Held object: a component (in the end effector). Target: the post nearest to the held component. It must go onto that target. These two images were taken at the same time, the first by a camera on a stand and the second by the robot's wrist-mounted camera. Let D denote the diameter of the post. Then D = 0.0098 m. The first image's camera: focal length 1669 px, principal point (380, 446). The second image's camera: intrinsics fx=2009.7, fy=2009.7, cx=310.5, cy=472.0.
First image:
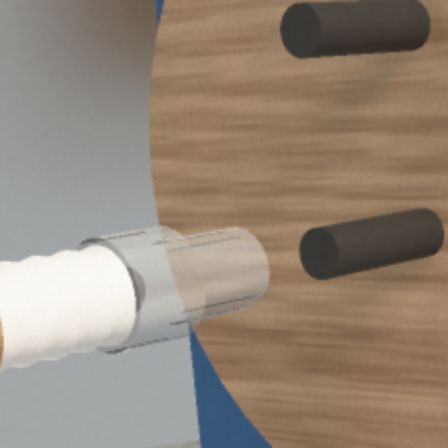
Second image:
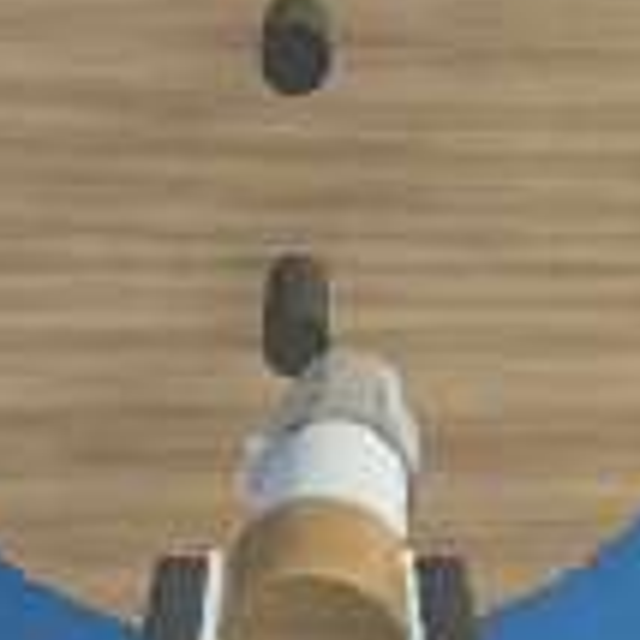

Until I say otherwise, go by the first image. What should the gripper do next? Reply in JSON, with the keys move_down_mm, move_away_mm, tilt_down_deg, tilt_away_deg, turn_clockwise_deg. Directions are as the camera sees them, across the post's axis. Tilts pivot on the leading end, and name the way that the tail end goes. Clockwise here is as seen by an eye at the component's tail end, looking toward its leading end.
{"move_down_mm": 0.3, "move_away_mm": 7.0, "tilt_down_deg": 0, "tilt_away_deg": -4, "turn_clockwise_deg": 0}

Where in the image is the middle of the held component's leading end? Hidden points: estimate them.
(242, 267)

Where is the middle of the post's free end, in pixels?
(318, 254)

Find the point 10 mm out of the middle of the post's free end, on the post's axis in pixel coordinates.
(282, 261)

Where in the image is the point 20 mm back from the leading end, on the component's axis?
(150, 286)

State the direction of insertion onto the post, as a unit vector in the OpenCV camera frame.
[0.63, -0.22, 0.75]

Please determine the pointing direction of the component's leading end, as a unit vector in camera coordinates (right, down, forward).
[0.68, -0.23, 0.70]

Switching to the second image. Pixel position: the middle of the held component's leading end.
(348, 399)

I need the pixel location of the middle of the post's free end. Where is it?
(295, 345)

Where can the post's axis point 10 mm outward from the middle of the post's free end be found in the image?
(295, 367)

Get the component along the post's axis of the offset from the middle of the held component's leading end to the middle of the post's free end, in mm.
27.4

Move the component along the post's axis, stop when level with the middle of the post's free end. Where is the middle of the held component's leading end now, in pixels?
(344, 335)

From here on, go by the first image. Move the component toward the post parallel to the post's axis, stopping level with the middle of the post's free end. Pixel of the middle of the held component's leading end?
(346, 246)
